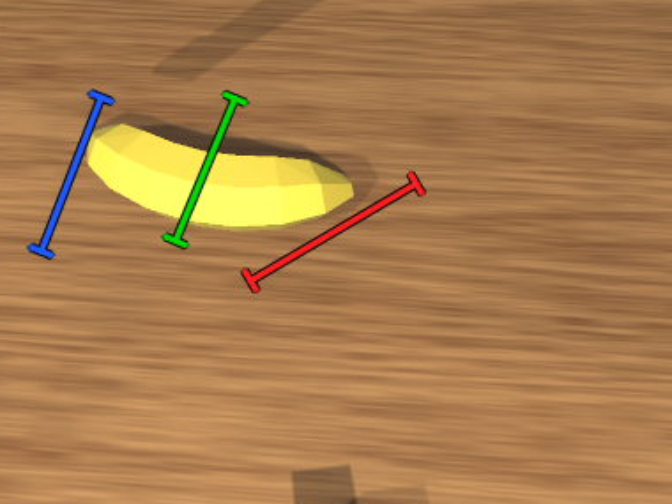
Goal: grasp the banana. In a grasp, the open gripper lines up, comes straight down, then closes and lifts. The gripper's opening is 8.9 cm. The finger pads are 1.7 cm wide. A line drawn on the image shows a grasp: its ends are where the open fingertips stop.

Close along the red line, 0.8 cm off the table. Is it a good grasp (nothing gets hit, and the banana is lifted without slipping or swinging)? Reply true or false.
false
